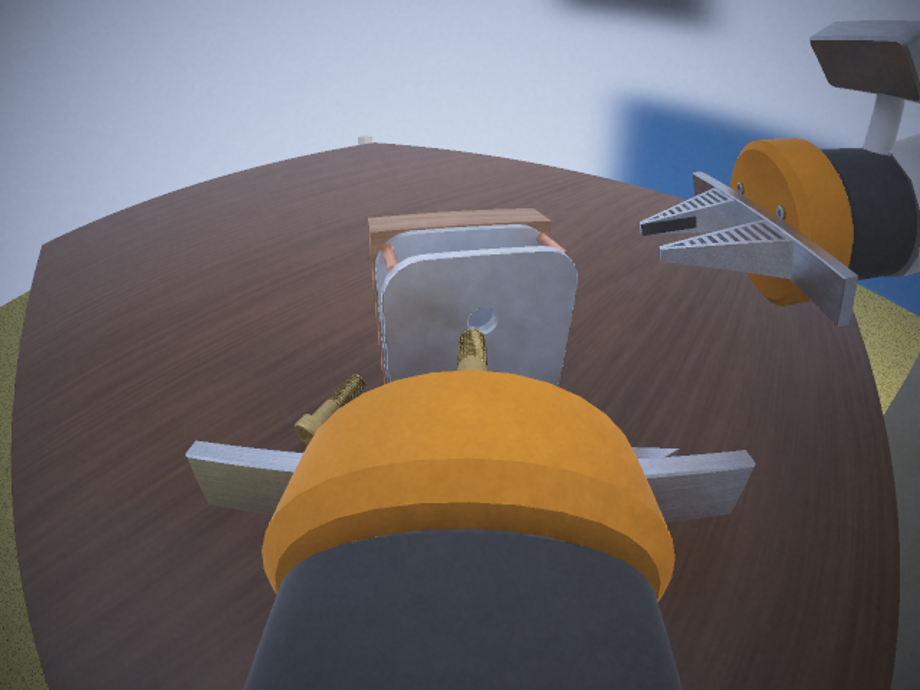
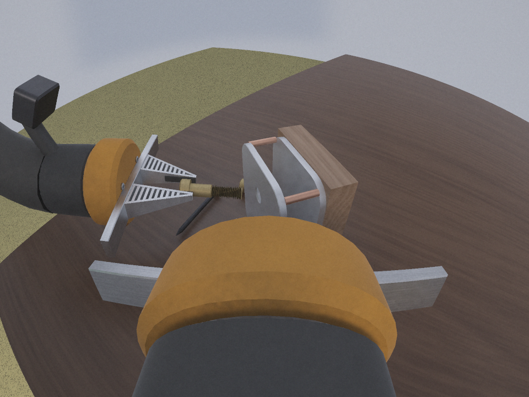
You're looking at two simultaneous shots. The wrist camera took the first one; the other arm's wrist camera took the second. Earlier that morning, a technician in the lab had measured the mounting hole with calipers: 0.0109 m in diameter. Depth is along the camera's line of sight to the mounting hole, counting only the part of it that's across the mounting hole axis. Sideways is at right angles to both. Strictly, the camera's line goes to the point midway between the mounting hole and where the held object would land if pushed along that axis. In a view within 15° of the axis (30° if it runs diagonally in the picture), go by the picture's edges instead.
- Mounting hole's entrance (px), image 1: (482, 321)
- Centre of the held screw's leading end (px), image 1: (472, 339)
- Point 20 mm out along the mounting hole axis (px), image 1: (499, 349)
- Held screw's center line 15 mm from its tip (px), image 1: (472, 358)
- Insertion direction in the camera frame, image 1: [-0.25, -0.55, 0.80]
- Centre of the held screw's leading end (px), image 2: (241, 193)
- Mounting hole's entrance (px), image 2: (257, 194)
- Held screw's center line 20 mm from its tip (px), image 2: (215, 191)
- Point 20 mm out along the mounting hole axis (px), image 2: (231, 201)
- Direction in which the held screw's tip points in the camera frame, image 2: [0.99, 0.07, 0.15]
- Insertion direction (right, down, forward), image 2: [0.94, -0.24, 0.25]
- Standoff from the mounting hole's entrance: 10.4 mm
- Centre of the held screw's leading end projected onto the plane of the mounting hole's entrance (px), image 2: (254, 190)
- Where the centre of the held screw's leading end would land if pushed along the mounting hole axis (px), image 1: (465, 325)
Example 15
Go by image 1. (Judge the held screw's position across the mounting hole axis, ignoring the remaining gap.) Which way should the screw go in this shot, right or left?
It should go right.
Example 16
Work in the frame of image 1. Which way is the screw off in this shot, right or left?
It's off to the left.
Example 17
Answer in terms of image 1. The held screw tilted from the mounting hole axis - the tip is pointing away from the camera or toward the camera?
Away
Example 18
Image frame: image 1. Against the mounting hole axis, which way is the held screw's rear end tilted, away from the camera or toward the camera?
Toward
